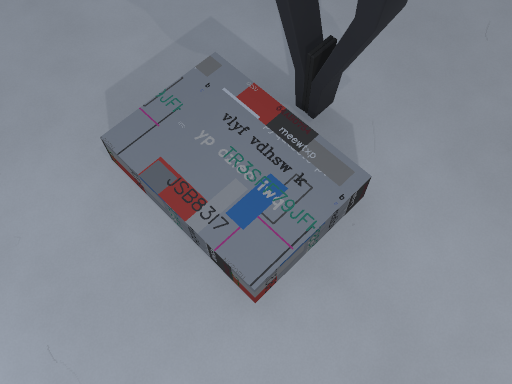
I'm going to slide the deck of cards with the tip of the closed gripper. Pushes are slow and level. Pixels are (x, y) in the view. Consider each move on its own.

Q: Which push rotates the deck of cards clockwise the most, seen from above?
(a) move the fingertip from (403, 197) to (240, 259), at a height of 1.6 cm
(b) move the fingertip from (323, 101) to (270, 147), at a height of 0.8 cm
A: (a)
